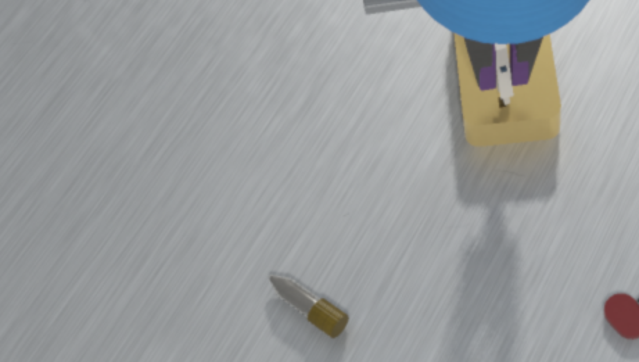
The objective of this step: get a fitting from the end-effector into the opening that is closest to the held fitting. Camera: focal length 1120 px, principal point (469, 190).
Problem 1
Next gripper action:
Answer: Swing the fitting's rear end 4° right and 6° closer to the camera, pivoting on its lower end. Twist it 9° clockwise, as seen from its rear end. Shift the fitting 1.8 mm left. Then push it straight in.
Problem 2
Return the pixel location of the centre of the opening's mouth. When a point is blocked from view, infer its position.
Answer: (502, 101)
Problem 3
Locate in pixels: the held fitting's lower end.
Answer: (506, 100)
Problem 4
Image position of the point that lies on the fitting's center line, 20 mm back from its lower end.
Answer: (502, 72)
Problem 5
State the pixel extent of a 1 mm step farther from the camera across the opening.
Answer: 1.8
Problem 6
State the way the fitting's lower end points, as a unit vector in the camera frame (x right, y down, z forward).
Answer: [0.12, 0.56, 0.82]
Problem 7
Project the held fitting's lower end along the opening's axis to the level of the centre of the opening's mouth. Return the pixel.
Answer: (506, 101)
